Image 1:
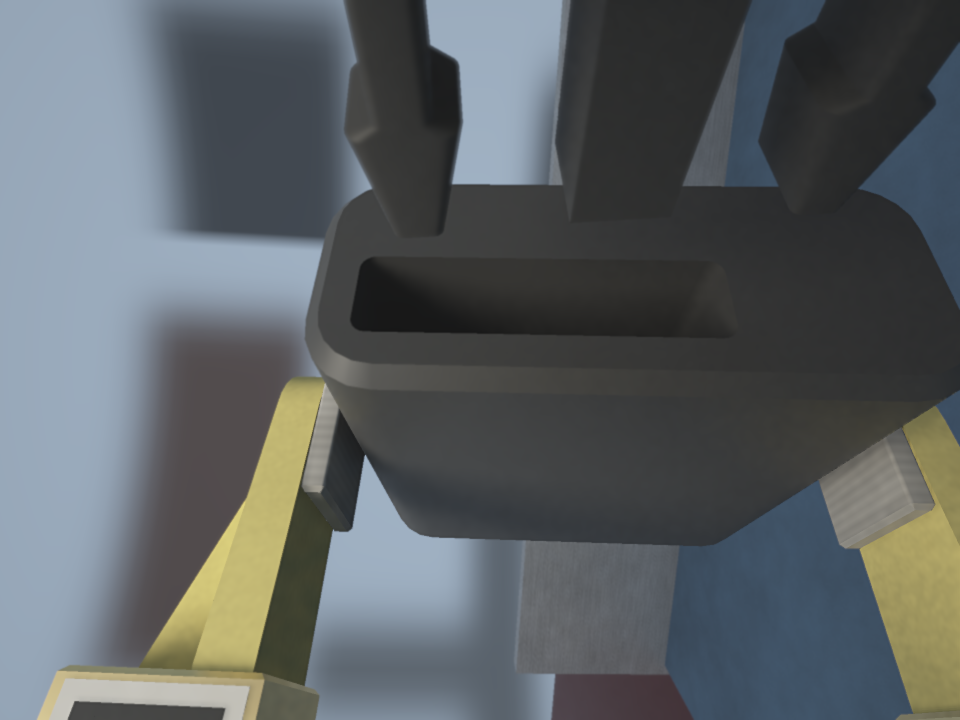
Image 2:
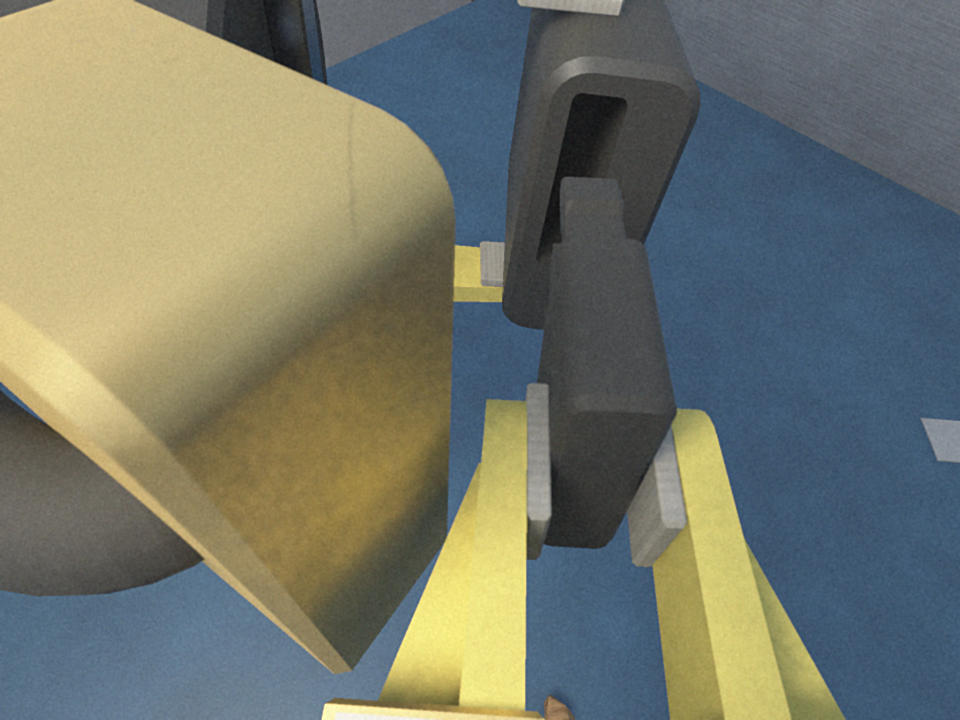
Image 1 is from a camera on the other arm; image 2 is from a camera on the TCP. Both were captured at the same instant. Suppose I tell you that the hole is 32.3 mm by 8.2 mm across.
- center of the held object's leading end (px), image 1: (608, 183)
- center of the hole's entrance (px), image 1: (540, 295)
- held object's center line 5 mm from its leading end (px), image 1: (623, 118)
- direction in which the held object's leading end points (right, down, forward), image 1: [0.02, 0.50, 0.86]
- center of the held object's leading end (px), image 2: (575, 257)
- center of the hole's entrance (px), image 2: (576, 191)
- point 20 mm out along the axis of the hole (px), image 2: (582, 275)
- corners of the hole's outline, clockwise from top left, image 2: (573, 91), (630, 98), (577, 267), (534, 262)
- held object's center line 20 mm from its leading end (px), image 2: (582, 357)
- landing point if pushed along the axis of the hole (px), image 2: (572, 210)
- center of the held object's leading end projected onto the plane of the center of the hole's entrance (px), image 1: (583, 293)
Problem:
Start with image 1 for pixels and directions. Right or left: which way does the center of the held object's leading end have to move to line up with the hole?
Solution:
left
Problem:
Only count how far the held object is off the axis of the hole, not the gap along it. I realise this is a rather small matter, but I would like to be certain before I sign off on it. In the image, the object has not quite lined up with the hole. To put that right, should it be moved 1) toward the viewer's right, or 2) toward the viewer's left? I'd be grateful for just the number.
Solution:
2
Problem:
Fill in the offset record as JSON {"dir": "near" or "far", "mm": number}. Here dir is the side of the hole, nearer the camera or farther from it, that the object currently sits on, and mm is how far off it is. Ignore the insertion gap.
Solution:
{"dir": "far", "mm": 0.8}
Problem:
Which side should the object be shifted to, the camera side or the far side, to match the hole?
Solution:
The camera side, 0.8 mm.
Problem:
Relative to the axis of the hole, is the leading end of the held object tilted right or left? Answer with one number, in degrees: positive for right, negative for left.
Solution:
0
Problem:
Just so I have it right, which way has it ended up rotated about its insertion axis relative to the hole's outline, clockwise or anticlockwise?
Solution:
Anticlockwise
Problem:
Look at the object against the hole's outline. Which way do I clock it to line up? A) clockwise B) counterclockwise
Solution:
A
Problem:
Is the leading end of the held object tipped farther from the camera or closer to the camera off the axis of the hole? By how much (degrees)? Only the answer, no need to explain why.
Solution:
0°
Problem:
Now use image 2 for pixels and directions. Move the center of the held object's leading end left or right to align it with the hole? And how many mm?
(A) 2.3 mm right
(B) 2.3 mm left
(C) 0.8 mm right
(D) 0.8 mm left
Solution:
C
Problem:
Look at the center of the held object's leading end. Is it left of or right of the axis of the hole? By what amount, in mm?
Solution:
0.8 mm left
